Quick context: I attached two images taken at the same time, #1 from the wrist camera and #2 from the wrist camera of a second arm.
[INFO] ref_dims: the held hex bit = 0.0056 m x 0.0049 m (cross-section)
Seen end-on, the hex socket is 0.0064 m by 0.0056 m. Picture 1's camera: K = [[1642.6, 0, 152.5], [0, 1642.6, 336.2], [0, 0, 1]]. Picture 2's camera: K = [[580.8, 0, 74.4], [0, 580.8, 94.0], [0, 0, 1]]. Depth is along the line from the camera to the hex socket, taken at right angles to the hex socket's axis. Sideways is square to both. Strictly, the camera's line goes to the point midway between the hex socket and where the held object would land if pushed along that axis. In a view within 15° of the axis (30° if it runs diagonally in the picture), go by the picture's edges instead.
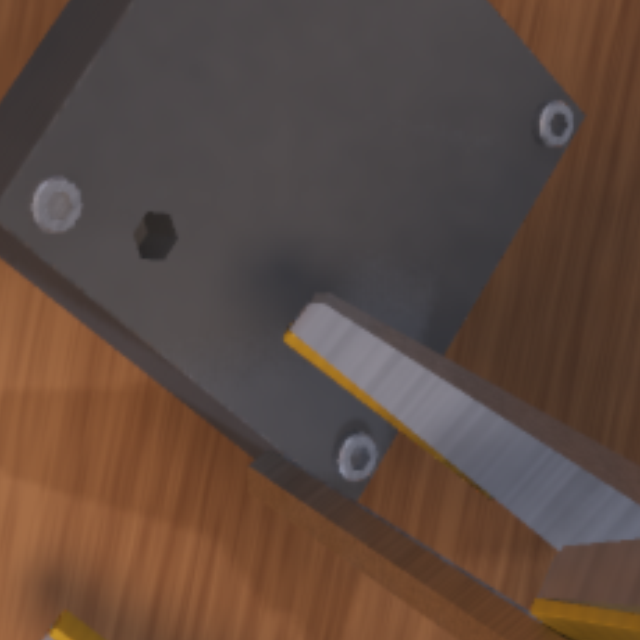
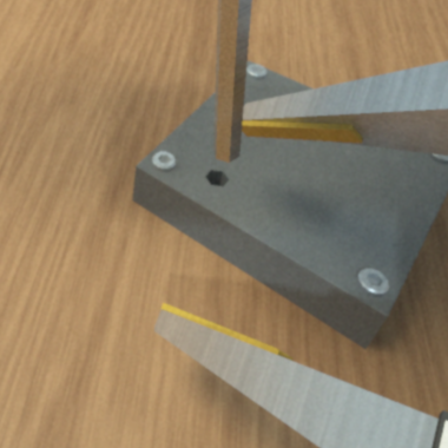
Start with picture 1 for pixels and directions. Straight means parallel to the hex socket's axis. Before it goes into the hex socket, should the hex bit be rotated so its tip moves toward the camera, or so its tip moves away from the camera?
It should be rotated so its tip moves toward the camera.
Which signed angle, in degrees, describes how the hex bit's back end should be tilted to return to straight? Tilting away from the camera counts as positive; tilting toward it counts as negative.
+7°
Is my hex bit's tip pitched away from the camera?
Yes.
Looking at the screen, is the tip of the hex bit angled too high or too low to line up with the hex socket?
Too high
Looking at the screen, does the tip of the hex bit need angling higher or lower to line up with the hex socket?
Lower
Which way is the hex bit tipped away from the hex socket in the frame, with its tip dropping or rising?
rising
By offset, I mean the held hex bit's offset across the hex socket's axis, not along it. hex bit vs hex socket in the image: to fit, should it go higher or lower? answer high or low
high
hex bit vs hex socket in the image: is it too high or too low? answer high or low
low
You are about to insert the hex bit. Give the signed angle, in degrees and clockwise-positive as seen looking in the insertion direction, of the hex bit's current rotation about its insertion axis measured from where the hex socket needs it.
+19°
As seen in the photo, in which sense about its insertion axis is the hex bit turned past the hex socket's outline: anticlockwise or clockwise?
clockwise
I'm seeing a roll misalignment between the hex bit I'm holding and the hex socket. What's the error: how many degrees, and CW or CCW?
19° CW
